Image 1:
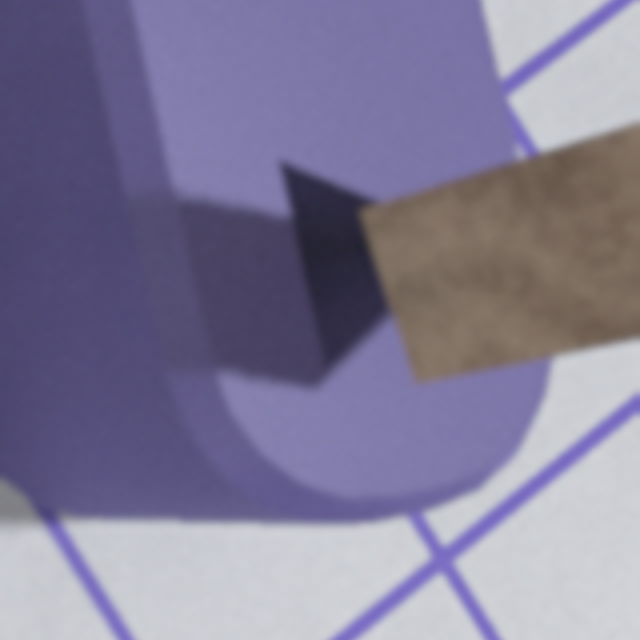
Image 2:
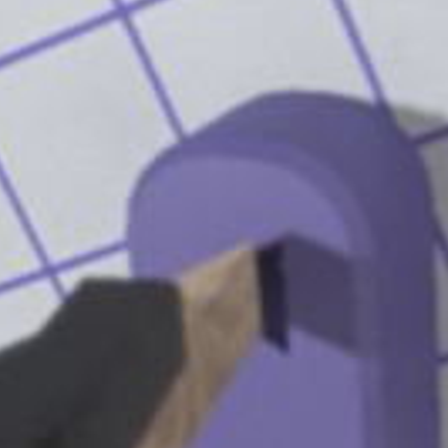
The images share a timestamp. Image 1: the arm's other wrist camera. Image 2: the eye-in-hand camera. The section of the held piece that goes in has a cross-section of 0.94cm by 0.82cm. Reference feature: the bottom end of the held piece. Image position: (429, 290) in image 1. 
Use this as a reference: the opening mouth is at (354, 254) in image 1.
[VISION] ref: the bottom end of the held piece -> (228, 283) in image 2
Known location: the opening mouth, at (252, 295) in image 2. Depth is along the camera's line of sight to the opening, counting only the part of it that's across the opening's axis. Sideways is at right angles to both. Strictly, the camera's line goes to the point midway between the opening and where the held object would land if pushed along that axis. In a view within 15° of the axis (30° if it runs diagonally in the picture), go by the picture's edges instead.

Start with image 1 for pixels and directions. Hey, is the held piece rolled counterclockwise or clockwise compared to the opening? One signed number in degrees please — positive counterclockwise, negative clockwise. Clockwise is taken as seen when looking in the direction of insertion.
-2
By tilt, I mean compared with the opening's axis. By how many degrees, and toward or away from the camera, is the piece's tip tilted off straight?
5 degrees, away from the camera.
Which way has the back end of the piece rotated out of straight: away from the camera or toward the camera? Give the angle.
Toward the camera, 5°
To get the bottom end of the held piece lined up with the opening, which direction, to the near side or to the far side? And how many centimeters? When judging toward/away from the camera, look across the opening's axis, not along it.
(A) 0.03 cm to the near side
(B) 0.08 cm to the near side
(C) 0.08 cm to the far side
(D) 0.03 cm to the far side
B
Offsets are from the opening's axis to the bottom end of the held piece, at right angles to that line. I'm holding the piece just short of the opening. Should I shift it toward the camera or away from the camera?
I should shift it toward the camera.
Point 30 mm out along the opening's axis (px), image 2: (88, 438)
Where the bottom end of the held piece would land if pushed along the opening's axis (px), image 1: (374, 296)
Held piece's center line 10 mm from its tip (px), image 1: (602, 246)
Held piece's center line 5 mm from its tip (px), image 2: (209, 310)
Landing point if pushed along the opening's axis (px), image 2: (243, 270)
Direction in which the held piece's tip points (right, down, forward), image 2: [0.19, -0.51, 0.84]
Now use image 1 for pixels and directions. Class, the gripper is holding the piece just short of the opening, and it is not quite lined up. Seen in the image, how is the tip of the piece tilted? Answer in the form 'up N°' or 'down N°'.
down 7°
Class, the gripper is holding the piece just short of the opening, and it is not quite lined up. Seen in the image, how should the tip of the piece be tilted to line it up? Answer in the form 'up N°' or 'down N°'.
up 7°
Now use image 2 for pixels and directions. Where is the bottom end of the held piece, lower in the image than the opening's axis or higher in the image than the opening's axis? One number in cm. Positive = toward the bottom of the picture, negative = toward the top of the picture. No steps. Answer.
-0.22
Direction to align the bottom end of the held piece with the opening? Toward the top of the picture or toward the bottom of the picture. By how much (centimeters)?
Down, 0.22 cm
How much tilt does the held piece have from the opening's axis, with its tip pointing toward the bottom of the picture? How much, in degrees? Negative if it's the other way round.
-9
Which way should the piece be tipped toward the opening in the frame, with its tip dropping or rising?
dropping
